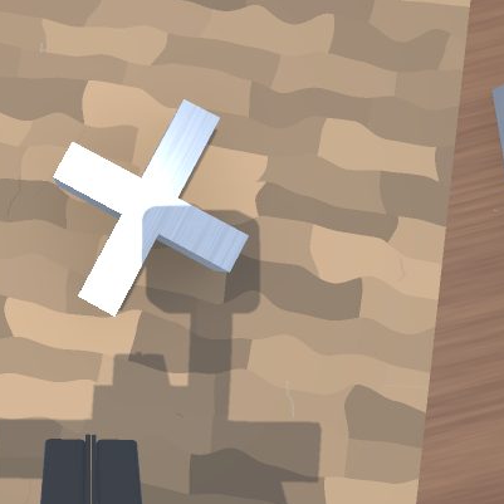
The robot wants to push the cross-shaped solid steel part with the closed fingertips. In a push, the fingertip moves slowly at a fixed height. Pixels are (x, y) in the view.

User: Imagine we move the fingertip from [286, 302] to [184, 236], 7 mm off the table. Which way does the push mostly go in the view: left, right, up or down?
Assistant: left

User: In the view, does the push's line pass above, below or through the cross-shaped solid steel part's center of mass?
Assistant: Through it

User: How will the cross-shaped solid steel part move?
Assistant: It slides along with almost no turn.
